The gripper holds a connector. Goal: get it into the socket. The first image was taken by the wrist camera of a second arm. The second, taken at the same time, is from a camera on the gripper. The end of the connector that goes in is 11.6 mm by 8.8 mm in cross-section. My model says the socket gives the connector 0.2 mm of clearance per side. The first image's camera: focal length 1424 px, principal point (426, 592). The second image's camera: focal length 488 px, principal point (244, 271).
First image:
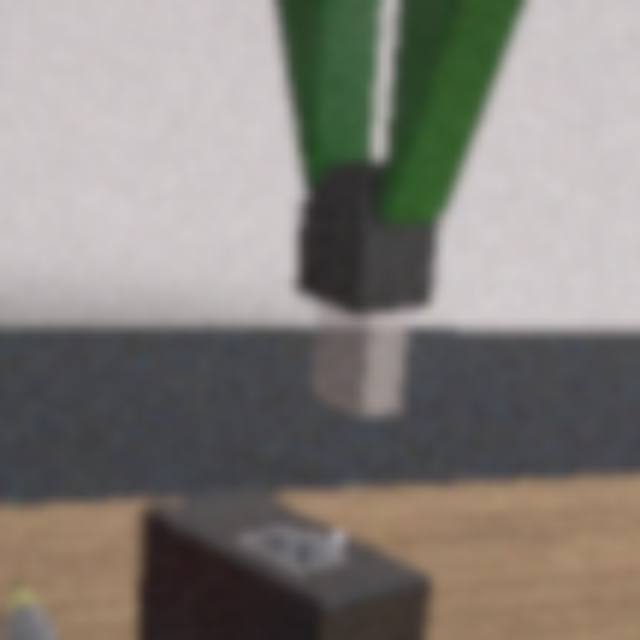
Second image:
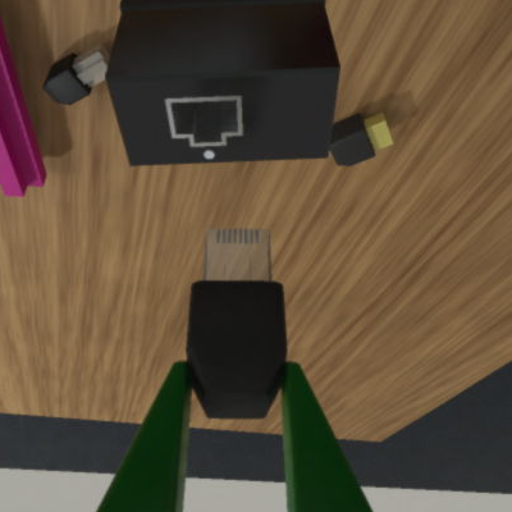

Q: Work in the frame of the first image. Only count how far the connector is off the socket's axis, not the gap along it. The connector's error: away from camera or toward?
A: Away from the camera.

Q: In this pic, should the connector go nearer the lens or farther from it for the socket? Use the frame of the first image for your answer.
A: Nearer

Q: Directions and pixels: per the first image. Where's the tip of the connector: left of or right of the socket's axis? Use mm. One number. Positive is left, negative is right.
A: -7.1

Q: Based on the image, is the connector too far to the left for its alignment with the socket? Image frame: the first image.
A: No

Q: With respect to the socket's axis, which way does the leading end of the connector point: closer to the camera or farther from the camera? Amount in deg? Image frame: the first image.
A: Farther, 3 deg

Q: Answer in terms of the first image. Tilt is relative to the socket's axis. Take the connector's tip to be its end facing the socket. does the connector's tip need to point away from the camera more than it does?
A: no
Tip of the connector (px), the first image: (355, 403)
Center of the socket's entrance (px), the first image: (292, 549)
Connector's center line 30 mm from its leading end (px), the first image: (371, 191)
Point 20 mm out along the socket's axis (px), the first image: (303, 411)
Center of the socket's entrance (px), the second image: (205, 117)
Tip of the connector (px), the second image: (237, 239)
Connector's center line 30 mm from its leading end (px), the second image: (236, 386)
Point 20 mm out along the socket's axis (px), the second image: (202, 193)
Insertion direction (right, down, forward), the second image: [-0.02, -0.80, 0.60]
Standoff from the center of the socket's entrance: 18.1 mm
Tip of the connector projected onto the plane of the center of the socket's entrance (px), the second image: (236, 174)
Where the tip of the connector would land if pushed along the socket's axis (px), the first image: (344, 520)
